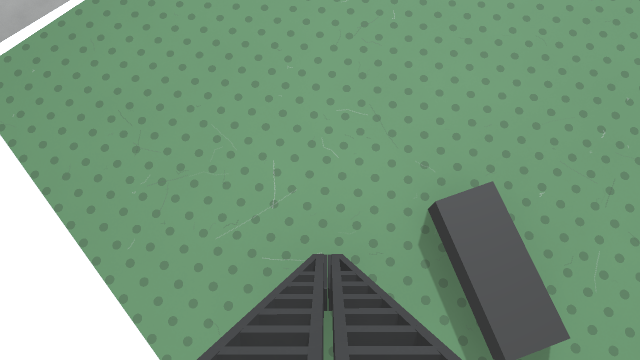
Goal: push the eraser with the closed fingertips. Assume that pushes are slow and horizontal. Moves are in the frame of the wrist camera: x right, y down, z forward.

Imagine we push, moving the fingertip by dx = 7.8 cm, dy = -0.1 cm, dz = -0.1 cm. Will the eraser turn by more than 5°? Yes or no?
Yes

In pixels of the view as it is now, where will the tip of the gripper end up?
(538, 261)
